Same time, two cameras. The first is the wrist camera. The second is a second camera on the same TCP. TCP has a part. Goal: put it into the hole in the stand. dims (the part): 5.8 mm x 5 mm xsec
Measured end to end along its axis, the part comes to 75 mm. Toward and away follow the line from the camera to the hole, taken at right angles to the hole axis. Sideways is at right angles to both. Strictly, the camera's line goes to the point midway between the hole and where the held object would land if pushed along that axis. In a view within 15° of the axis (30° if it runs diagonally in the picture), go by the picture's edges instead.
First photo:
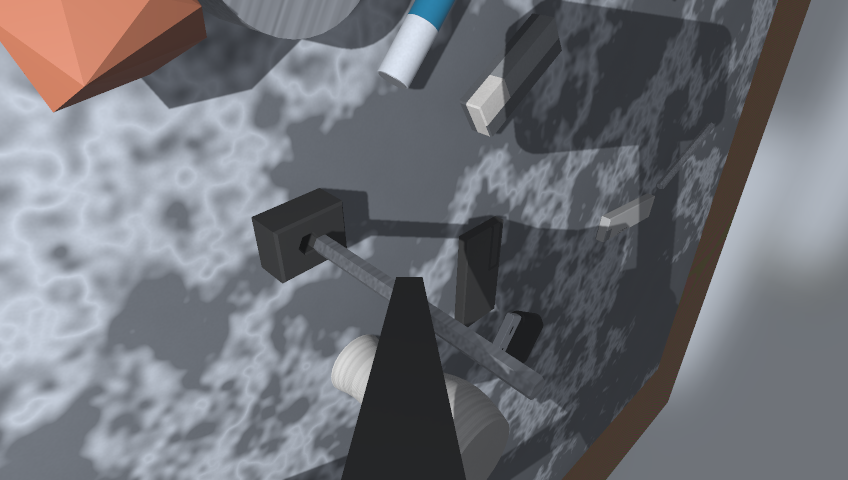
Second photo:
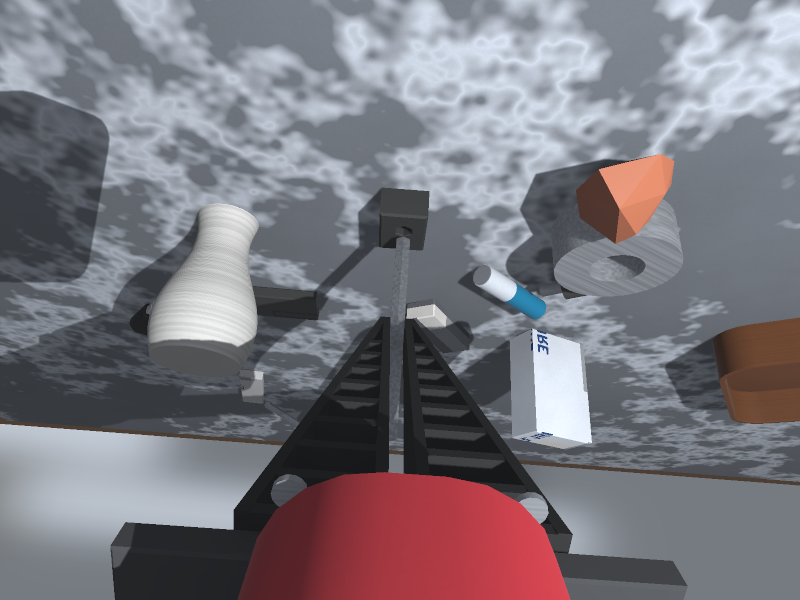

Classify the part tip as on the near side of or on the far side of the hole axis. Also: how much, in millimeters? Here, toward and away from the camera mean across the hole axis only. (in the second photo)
2.4 mm to the far side
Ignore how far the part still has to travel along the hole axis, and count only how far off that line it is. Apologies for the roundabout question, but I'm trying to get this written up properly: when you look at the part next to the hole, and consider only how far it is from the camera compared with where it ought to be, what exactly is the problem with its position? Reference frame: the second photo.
It's too far from the camera
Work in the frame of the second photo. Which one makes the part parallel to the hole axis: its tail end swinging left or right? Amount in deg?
0°
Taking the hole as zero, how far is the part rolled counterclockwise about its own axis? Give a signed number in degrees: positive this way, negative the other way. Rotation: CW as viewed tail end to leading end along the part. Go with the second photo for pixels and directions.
-1
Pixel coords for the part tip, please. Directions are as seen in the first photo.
(320, 243)
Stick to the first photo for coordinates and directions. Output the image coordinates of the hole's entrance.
(309, 243)
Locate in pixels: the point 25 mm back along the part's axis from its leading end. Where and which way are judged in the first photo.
(378, 281)
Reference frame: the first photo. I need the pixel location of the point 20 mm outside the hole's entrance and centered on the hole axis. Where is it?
(353, 273)
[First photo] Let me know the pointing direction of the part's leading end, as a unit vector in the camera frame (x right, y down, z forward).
[-0.70, -0.39, 0.60]
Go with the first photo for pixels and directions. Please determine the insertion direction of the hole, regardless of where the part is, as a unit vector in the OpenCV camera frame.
[-0.70, -0.38, 0.60]
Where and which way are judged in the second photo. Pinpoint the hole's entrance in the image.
(403, 231)
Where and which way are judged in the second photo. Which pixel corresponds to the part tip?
(403, 240)
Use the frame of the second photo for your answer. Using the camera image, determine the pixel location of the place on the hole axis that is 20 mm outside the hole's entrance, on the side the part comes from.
(400, 278)
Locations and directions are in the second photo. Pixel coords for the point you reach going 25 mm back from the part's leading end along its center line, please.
(398, 299)
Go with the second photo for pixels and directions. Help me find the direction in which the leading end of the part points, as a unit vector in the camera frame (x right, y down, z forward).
[0.07, -0.89, 0.45]
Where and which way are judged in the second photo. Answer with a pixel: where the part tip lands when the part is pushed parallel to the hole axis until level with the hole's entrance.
(403, 235)
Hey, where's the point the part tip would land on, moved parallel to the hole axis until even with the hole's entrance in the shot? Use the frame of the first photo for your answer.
(316, 240)
